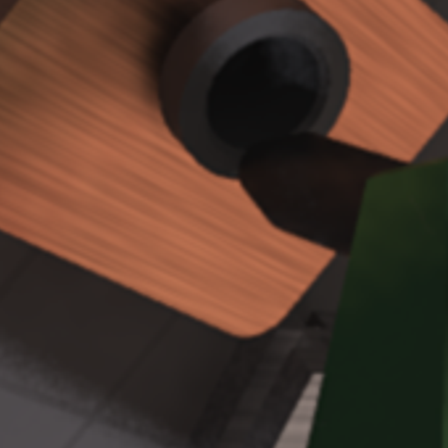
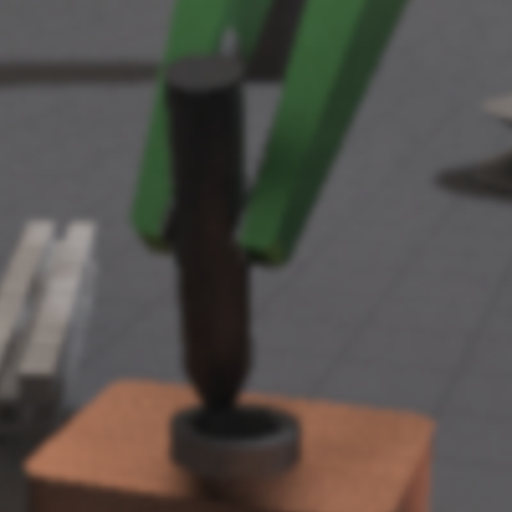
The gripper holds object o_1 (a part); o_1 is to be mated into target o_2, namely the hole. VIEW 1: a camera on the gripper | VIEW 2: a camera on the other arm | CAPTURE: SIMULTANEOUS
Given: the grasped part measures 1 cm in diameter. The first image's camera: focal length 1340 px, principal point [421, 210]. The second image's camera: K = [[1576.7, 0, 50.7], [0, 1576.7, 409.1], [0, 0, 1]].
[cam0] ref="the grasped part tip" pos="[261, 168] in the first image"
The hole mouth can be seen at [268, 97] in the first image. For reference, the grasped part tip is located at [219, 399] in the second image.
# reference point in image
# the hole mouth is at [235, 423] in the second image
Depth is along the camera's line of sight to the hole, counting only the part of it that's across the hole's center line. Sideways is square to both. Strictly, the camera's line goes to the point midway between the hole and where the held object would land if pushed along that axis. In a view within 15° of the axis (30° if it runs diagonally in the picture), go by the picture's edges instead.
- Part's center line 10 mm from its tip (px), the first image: [327, 192]
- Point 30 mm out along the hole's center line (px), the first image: [439, 268]
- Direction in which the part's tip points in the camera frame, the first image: [-0.70, -0.24, 0.67]
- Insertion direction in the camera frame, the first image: [-0.54, -0.52, 0.66]
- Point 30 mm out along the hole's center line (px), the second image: [241, 212]
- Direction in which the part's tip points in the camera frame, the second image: [0.10, 0.78, 0.61]
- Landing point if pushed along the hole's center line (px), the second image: [218, 405]
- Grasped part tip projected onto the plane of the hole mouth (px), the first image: [256, 163]

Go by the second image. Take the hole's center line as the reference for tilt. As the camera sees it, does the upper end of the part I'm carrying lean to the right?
No

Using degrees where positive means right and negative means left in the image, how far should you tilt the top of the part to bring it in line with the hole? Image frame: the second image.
3°

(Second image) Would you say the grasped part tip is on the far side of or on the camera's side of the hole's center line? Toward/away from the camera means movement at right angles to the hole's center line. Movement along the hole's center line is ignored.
Far side

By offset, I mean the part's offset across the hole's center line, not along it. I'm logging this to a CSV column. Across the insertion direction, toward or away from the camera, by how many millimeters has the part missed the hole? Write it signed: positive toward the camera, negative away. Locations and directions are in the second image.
-6.9

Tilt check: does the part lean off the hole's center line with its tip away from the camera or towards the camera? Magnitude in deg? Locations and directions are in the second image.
18° away

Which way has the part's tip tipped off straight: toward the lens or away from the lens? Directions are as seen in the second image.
Away from the lens, by 18°.

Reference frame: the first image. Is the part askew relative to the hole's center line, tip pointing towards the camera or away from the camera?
Away

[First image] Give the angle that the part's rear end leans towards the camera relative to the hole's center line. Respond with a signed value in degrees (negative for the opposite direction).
5
